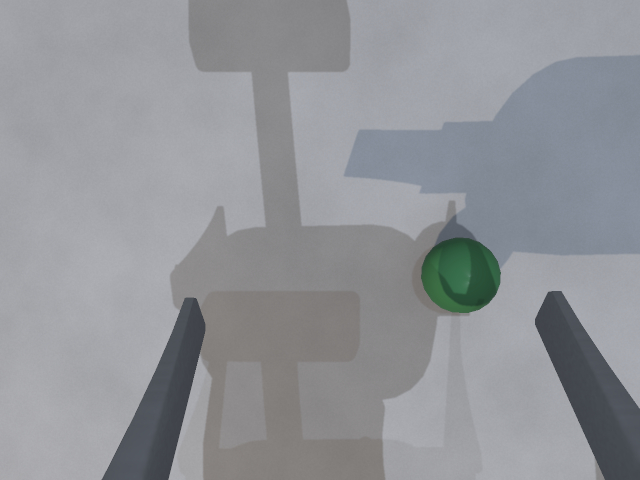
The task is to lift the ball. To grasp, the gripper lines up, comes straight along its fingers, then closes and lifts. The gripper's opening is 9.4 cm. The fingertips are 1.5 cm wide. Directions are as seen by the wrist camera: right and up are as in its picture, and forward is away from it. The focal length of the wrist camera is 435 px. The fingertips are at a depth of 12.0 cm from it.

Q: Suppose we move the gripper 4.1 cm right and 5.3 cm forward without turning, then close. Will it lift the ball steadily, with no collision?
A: Yes.
